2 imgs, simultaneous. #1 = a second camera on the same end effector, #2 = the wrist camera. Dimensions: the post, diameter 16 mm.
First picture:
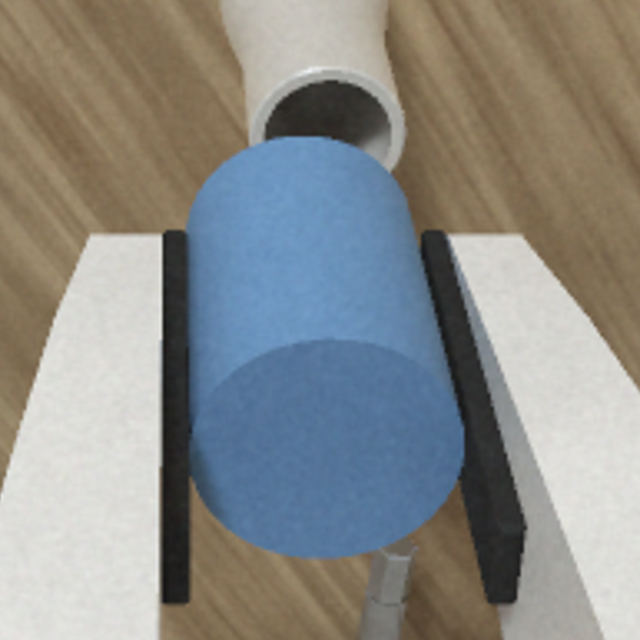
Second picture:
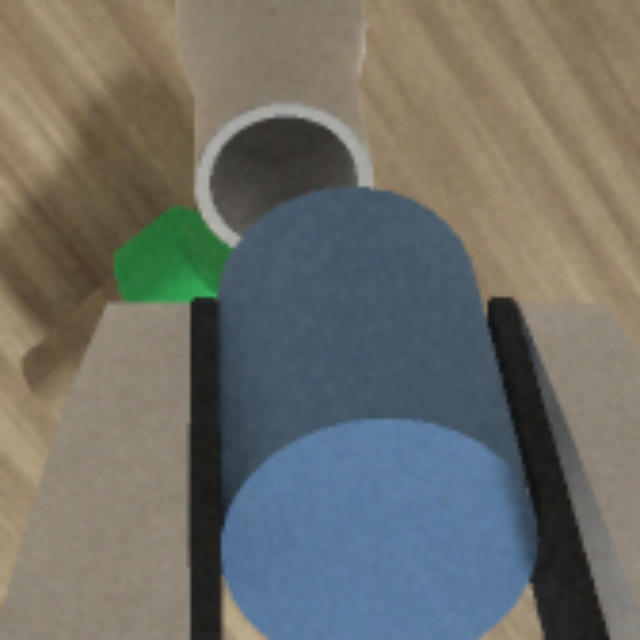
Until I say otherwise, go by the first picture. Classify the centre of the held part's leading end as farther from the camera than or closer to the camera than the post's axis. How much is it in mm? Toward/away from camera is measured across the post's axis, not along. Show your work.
The first picture: leading end at (298, 235), post at (327, 139)
The second picture: leading end at (346, 300), post at (283, 183)
Let g be the gap along the axis, d the offset away from the first picture's camera, and s the offset to the right in the first picture
s ≈ -4.2 mm
In the first picture it looks 8.1 mm out along the axis: 0.47 g + 0.88 d + 0.02 s = 8.1
In the second picture it looks 9.7 mm out along the axis: 0.46 g - 0.89 d + 0.07 s = 9.7
Solving: g = 19.5 mm, d = -1.1 mm
So: closer, 1.1 mm
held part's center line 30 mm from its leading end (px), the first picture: (324, 438)
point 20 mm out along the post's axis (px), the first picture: (345, 240)
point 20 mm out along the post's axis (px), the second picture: (293, 298)
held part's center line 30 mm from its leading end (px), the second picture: (376, 532)
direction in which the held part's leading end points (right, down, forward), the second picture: [0.00, -0.51, 0.86]
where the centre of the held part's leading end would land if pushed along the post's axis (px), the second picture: (332, 187)
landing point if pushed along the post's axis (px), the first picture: (285, 135)

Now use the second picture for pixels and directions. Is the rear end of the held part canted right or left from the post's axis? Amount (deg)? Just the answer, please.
0°
